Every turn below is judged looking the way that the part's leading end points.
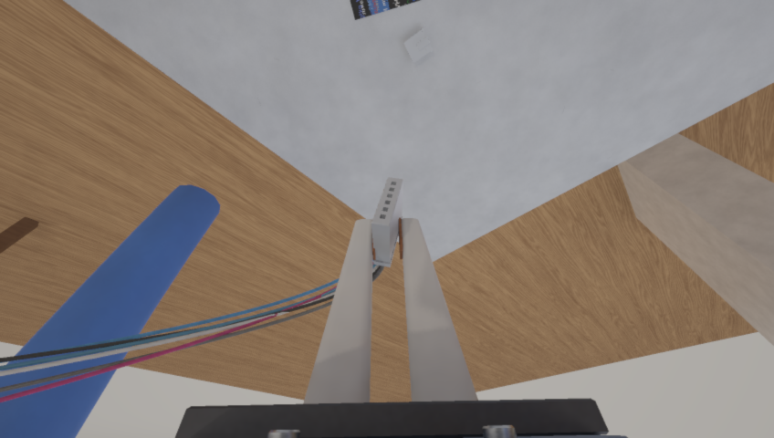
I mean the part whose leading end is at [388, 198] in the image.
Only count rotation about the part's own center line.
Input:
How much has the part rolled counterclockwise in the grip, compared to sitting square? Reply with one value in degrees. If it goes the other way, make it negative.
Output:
14
